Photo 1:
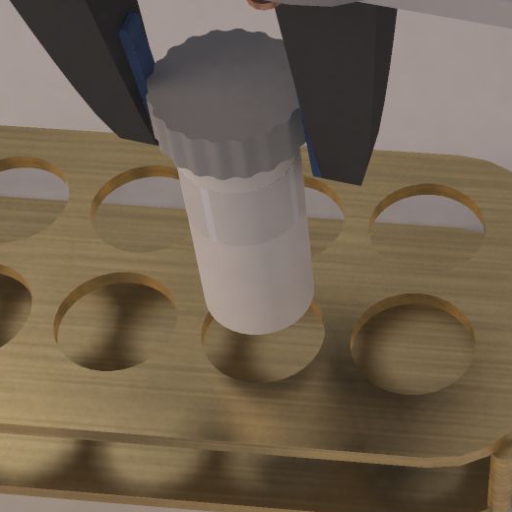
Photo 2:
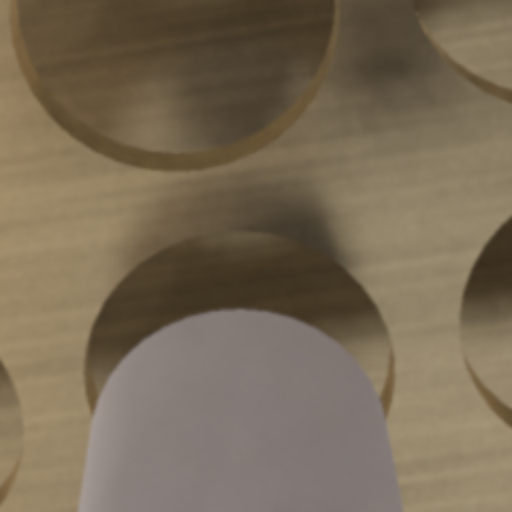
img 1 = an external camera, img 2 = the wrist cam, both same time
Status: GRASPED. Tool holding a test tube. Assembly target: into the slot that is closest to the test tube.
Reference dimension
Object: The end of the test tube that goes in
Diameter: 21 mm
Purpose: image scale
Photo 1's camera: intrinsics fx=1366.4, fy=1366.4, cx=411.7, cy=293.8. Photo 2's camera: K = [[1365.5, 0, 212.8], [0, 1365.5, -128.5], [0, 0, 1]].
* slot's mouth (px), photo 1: (263, 331)
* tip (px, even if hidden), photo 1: (260, 293)
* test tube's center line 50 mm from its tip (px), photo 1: (231, 107)
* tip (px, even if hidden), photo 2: (238, 436)
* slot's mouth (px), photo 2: (239, 375)
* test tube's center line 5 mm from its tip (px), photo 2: (239, 481)
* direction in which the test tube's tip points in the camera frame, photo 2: [0.01, -0.21, 0.98]
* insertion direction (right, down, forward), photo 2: [0.01, -0.20, 0.98]
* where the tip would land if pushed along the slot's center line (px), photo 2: (238, 357)
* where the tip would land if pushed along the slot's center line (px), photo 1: (265, 325)
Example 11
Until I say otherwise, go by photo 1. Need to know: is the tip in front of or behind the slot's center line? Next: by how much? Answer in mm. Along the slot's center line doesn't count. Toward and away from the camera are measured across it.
behind, 1.4 mm
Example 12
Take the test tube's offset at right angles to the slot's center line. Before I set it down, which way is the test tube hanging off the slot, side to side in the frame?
Right
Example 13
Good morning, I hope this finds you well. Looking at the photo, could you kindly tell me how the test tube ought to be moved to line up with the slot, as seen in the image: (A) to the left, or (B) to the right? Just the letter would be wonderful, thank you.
A
